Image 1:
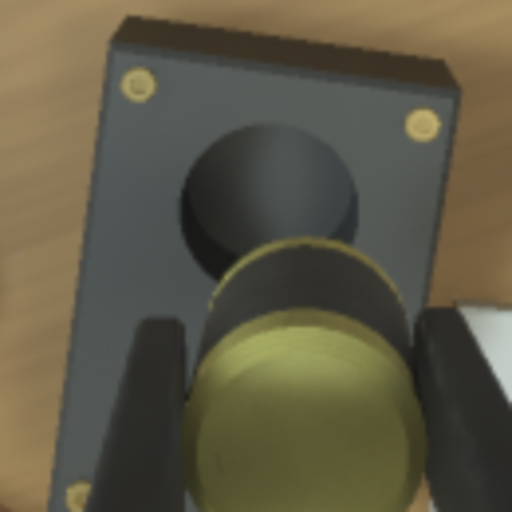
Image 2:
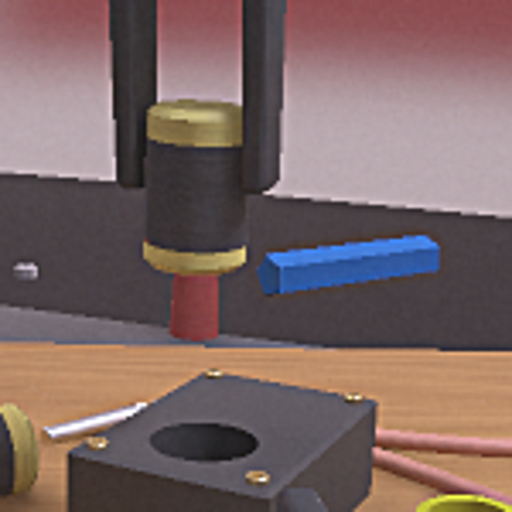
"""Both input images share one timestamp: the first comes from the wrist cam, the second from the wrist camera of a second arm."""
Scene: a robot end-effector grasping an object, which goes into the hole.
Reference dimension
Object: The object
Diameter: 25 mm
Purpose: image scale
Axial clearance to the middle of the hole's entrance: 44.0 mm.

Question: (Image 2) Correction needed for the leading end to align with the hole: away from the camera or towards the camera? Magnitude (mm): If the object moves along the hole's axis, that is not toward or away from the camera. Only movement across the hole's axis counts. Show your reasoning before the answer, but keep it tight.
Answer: Image 2: leading end at [193, 263], hole at [203, 441]
Image 1: leading end at [307, 331], hole at [269, 211]
Let g be the gap along the axis, d the offset away from image 2's camera, and s the offset to the right in image 2
s ≈ -3.9 mm
In image 2 it looks 42.7 mm out along the axis: 0.93 g + 0.36 d = 42.7
In image 1 it looks 14.5 mm out along the axis: 0.27 g + 0.91 d + 0.33 s = 14.5
Solving: g = 44.3 mm, d = 4.2 mm
Answer: towards, 4.2 mm
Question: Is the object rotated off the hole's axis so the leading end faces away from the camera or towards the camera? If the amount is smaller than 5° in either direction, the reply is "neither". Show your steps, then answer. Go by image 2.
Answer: If it were straight, the object would be seen about 77° from end-on
It's seen about 75° from end-on
Its tail end leans 77 - 75 = 2° towards the camera, so its leading end points away from the camera
Answer: neither
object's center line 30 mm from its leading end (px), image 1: [303, 422]
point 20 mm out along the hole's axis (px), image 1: [267, 250]
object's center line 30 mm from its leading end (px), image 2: [199, 141]
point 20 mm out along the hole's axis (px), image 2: [206, 364]
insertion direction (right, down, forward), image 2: [-0.02, 0.98, 0.21]
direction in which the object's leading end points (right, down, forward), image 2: [-0.04, 0.97, 0.24]
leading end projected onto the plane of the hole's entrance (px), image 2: [188, 434]
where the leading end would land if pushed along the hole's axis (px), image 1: [302, 231]
